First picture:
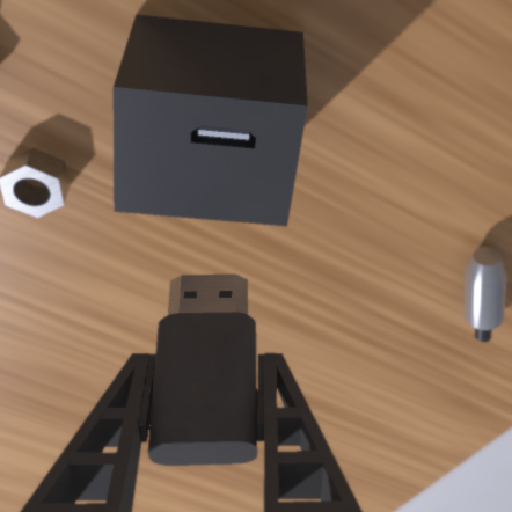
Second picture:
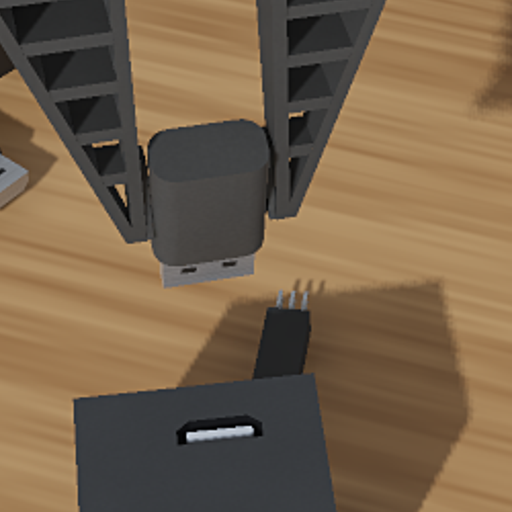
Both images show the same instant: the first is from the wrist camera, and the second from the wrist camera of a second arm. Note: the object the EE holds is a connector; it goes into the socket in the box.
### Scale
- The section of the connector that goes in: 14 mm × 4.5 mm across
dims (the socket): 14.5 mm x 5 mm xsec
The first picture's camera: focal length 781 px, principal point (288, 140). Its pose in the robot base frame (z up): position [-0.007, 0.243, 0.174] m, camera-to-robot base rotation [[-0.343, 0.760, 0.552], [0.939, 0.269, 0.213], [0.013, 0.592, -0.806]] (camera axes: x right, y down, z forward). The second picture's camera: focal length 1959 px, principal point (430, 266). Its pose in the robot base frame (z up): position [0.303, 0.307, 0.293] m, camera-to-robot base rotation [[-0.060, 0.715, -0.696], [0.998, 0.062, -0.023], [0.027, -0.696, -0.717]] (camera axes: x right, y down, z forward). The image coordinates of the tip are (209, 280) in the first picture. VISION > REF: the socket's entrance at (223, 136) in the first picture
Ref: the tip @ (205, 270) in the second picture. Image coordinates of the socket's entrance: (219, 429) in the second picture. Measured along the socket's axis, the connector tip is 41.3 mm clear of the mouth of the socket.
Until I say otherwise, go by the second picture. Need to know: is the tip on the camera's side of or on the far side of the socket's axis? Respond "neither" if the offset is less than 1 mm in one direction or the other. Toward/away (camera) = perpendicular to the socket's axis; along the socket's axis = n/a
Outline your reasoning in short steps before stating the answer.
The second picture: tip at (205, 270), socket at (219, 429)
The first picture: tip at (209, 280), socket at (223, 136)
Let g be the gap along the axis, d the offset away from the second picture's camera, and s the offset to the right in the second picture
s ≈ -0.2 mm
In the second picture it looks 24.5 mm out along the axis: 0.64 g + 0.77 d = 24.5
In the first picture it looks 26.1 mm out along the axis: 0.59 g - 0.81 d + 0.03 s = 26.1
Solving: g = 41.1 mm, d = -2.3 mm
Answer: camera's side
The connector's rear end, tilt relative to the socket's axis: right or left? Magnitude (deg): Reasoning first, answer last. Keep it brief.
Tip at (205, 270)
30 mm back along its center line: (208, 155)
If it were straight, that would be at (194, 124)
The difference has a component of 11.7 px right
At about 7.08 px/mm, that's 11.7 / 7.08 = 1.7 mm
Its rear end leans asin(1.7 / 30) = 3° that way, so its tip points left
Answer: right, 3 deg
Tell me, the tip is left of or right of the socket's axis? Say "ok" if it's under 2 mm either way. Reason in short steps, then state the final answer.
Tip at (205, 270), socket at (219, 429)
Gap along the axis ≈ 41.3 mm
Pushed straight in, it lands at (219, 439)
Its miss has a component of 0.9 px left
Scale that way ≈ 5.94 px/mm
Offset = 0.9 / 5.94 = 0.2 mm
Answer: ok
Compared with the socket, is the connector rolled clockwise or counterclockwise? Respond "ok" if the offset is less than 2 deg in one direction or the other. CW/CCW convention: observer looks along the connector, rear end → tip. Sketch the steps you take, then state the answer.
Across its tip, its midline runs from (160, 277) to (250, 263)
Matched to the socket, that would run from (160, 273) to (251, 267)
So it's rolled about 6° counterclockwise
Answer: counterclockwise
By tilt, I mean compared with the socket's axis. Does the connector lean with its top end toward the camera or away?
toward
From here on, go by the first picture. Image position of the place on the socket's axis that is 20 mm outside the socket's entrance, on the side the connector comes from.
(218, 195)
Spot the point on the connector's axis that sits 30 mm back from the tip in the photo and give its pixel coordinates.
(203, 446)
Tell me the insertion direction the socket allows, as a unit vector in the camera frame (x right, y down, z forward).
[-0.01, -0.59, 0.81]
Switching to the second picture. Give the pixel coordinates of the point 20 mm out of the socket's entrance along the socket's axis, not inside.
(213, 351)
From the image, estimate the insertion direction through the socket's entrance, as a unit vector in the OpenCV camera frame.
[-0.03, 0.70, 0.72]
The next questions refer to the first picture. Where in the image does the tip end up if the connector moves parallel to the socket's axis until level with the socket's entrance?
(221, 144)
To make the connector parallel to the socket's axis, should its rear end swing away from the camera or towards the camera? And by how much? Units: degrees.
towards, 12 deg
